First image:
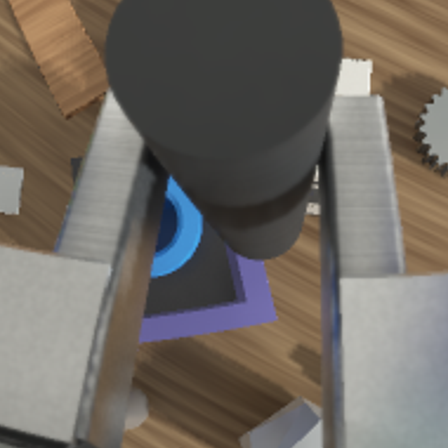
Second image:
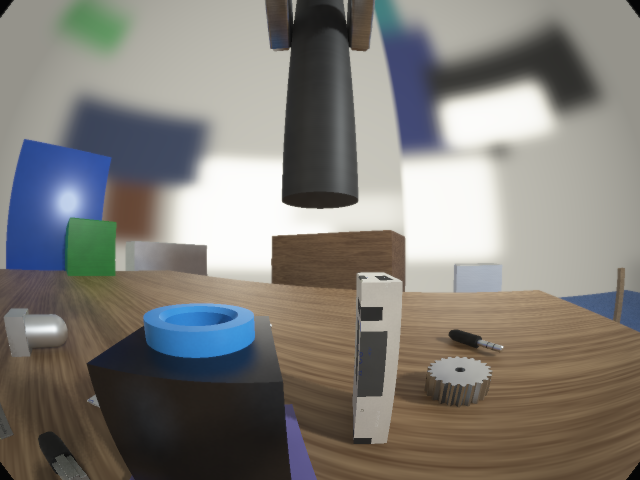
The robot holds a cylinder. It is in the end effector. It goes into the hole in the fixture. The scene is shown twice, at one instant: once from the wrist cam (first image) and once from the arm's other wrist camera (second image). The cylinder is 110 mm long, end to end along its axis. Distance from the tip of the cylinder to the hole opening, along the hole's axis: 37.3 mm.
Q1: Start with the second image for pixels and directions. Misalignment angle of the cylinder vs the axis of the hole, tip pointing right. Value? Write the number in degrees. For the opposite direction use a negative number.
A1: 0
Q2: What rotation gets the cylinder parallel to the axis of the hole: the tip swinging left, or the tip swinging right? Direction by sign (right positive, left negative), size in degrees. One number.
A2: 0
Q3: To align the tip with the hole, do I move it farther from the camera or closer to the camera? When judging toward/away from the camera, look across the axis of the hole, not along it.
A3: Farther
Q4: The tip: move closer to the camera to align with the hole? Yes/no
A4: No
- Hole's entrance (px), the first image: [142, 220]
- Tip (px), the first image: [259, 219]
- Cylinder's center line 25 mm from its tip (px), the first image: [256, 202]
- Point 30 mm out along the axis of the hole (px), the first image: [119, 204]
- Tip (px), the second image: [319, 201]
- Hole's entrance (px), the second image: [198, 314]
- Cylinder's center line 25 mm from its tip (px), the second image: [319, 129]
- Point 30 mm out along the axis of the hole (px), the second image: [197, 227]
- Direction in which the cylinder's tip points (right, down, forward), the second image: [0.00, 1.00, -0.06]
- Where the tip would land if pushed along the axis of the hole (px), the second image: [319, 323]
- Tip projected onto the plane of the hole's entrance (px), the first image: [263, 235]
